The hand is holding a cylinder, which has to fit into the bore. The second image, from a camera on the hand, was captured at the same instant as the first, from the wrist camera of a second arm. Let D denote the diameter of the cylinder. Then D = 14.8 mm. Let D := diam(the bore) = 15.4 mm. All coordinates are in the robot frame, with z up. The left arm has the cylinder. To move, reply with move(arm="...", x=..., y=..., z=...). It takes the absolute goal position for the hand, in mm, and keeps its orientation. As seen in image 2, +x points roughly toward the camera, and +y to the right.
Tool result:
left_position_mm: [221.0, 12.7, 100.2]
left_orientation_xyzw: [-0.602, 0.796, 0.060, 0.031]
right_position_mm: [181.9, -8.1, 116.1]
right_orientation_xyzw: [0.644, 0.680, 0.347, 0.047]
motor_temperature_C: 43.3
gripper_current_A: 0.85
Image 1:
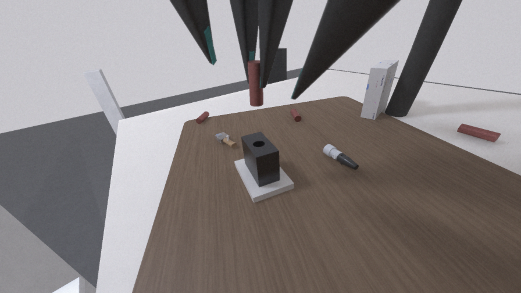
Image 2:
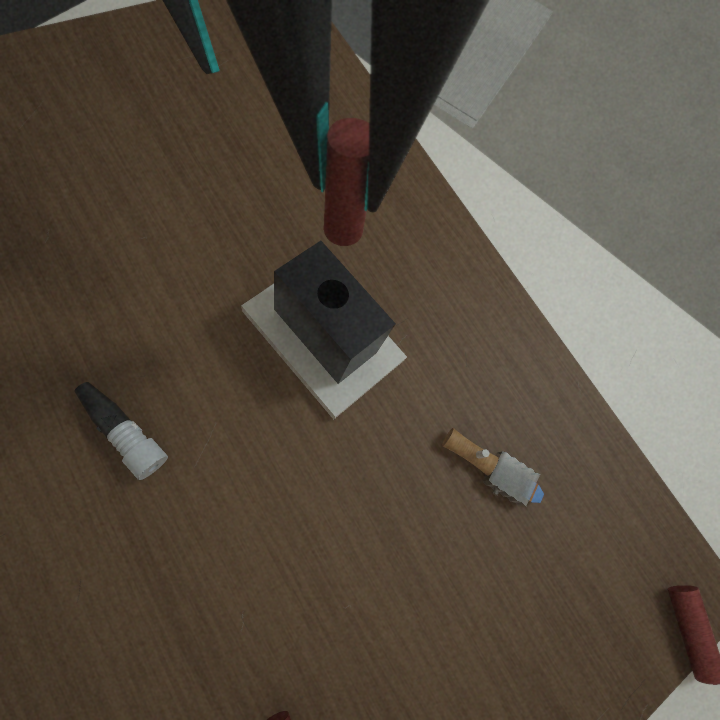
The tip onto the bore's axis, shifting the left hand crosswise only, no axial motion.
move(arm="left", x=221.9, y=15.4, z=100.2)
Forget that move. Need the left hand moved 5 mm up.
move(arm="left", x=221.0, y=12.7, z=105.2)
